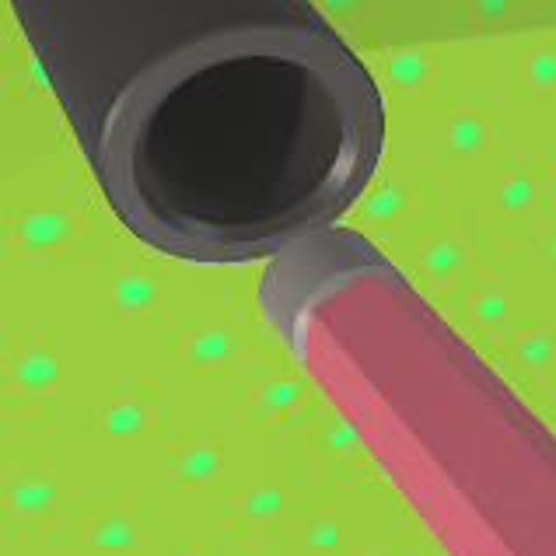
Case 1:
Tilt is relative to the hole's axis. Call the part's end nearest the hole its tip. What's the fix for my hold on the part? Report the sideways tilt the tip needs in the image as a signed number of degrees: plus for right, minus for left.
4.5°
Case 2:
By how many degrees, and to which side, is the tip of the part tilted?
4.5° to the left
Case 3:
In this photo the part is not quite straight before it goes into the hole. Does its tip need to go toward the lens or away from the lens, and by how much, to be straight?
Toward the lens, 3.6°
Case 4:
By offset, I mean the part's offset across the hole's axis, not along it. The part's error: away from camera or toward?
Away from the camera.
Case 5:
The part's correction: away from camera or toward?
Toward the camera.
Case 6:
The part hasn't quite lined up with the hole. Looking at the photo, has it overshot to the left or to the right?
It has overshot to the left.
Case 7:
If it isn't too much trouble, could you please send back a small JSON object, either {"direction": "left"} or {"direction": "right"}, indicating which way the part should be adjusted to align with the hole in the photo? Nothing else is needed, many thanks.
{"direction": "right"}
